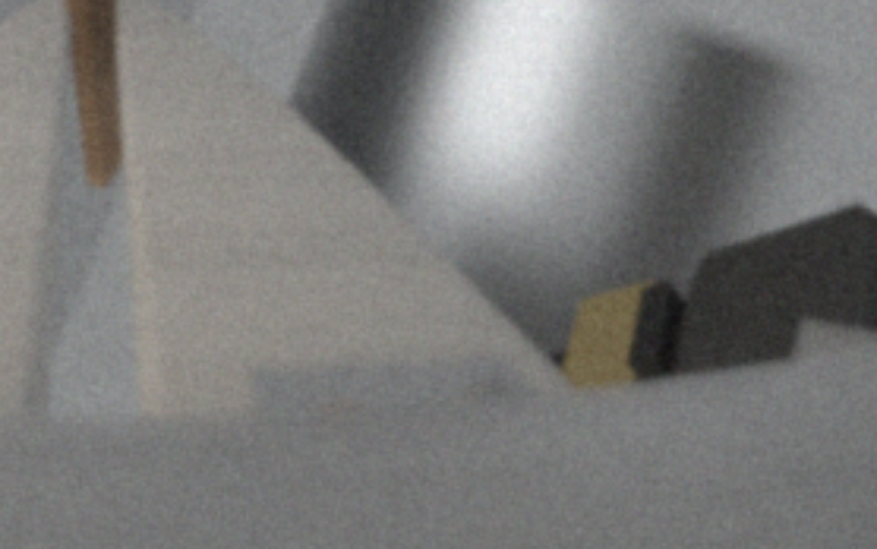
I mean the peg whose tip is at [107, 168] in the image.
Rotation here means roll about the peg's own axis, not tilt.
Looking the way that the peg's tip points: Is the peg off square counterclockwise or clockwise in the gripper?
clockwise
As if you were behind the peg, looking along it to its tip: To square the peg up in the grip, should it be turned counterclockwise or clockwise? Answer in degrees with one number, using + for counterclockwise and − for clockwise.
27
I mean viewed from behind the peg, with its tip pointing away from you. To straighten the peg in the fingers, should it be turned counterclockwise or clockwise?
counterclockwise
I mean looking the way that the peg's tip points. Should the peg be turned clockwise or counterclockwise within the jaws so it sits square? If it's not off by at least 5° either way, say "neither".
counterclockwise
